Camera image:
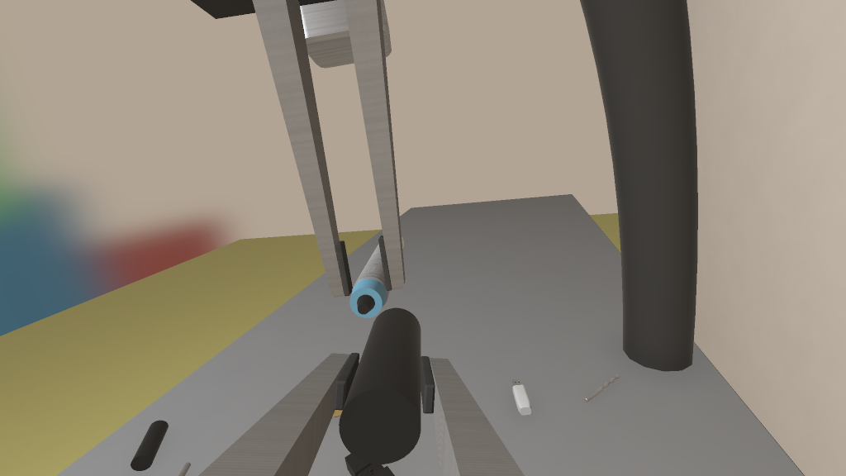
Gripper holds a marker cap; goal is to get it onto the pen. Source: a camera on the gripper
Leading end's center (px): [396, 331]
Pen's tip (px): [363, 309]
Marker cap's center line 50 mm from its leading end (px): [380, 425]
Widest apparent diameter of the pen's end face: 11 px
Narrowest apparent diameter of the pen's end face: 10 px
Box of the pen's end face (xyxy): [357, 304, 368, 314]
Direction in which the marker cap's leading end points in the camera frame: [-0.01, -0.13, 0.99]
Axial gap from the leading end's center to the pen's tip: 8 mm
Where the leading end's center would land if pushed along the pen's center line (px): [398, 320]
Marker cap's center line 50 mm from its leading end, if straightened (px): [374, 443]

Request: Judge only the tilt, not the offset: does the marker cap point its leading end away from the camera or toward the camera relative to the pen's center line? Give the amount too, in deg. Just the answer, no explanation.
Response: Away, 5.3°

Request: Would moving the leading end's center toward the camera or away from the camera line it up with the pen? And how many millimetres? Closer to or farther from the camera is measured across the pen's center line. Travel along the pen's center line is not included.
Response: 0 mm
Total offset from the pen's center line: 14 mm
